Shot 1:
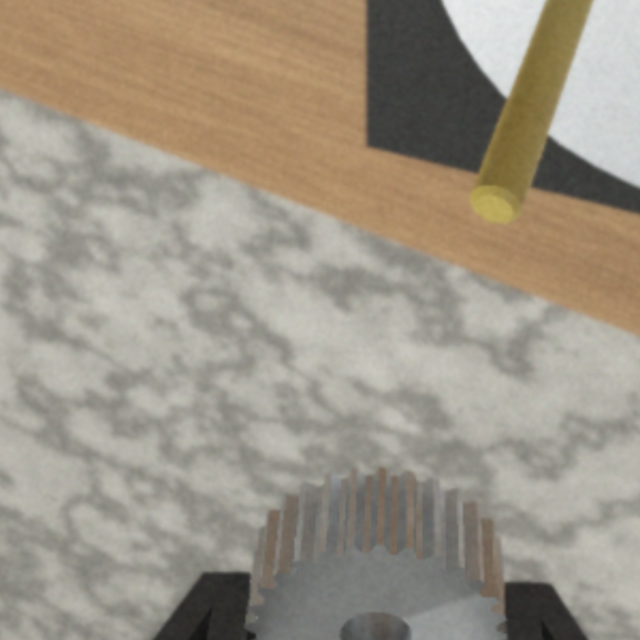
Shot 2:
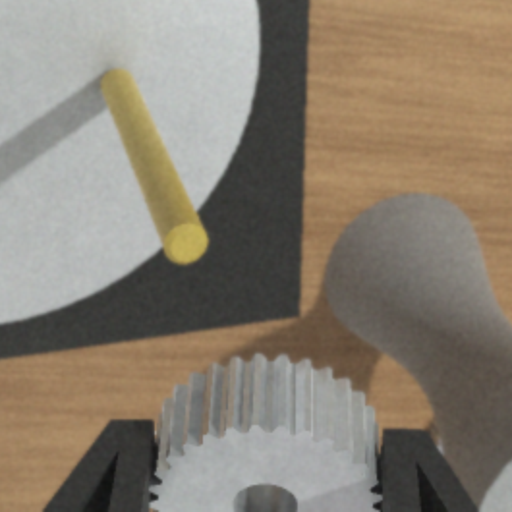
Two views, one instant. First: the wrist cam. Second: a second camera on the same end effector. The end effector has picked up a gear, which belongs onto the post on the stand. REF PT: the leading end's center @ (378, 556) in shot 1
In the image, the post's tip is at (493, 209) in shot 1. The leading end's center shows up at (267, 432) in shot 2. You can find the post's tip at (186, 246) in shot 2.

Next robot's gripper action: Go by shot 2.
Swing the gear's tail end 20.1° right and 6.9° toward the camera, pivoting on its leading end. Move the gear 2 mm away from the camera. Then slide it straight on.
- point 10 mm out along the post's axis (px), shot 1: (469, 275)
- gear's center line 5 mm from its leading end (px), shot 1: (377, 601)
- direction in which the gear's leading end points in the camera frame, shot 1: [0.02, -0.50, 0.87]
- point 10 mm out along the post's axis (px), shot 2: (203, 285)
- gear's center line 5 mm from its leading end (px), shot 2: (266, 473)
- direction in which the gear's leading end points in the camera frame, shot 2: [0.02, -0.50, 0.87]
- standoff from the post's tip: 43 mm
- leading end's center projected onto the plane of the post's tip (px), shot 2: (182, 233)
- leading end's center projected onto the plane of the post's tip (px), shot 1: (498, 222)
